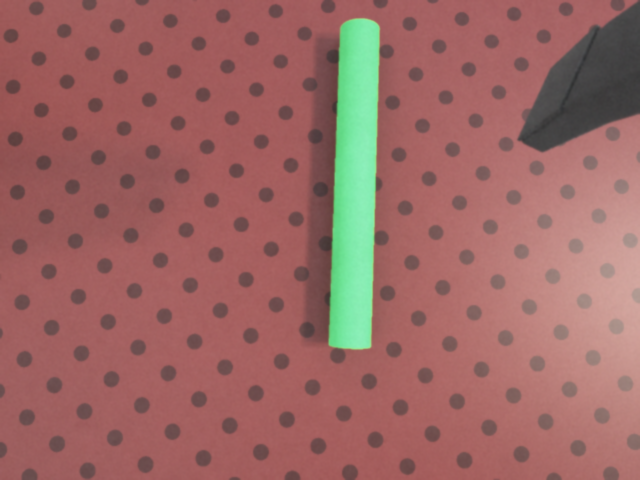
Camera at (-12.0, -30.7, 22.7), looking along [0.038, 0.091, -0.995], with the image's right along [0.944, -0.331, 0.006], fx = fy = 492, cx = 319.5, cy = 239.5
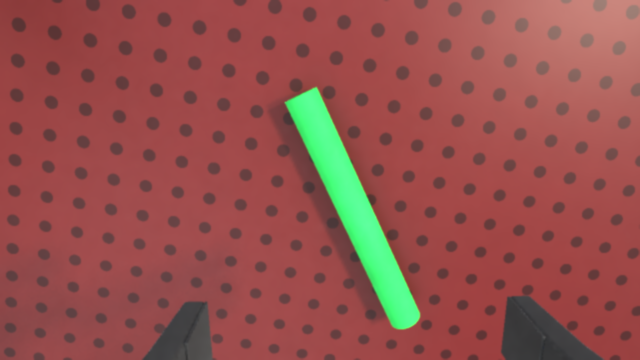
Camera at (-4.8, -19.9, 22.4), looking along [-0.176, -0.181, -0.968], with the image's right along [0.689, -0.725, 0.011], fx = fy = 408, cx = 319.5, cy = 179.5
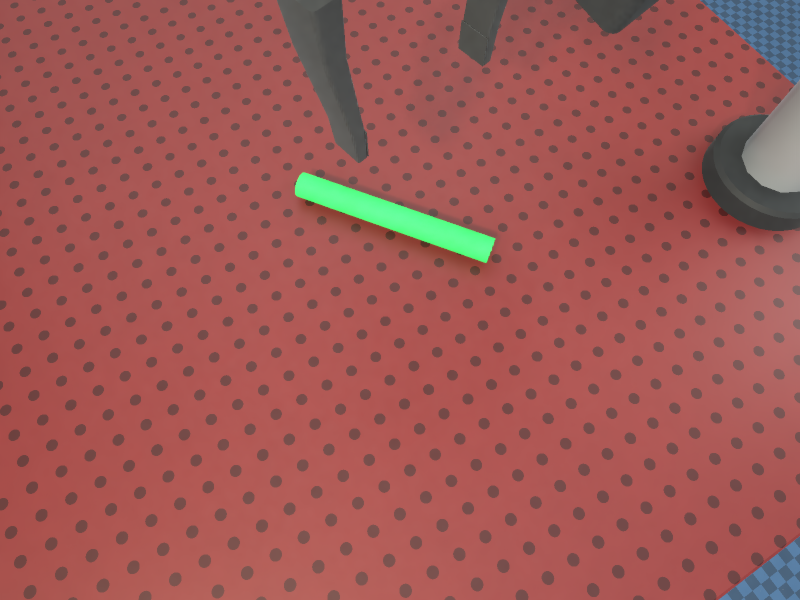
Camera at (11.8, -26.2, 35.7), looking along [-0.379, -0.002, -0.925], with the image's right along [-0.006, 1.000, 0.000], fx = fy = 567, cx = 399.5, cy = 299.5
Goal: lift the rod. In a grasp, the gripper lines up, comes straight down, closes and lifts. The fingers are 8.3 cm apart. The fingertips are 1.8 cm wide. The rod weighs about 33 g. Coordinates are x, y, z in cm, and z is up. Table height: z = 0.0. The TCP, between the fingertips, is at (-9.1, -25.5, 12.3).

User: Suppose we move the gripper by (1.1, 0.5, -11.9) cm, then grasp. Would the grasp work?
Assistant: Yes.

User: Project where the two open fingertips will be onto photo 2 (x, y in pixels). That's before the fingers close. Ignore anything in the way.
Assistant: (268, 182) and (417, 180)

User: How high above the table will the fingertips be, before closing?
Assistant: 0.4 cm

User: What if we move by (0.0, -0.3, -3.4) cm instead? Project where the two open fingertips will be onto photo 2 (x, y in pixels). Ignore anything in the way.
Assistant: (240, 279) and (468, 275)

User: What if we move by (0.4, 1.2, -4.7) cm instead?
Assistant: (222, 231) and (437, 228)
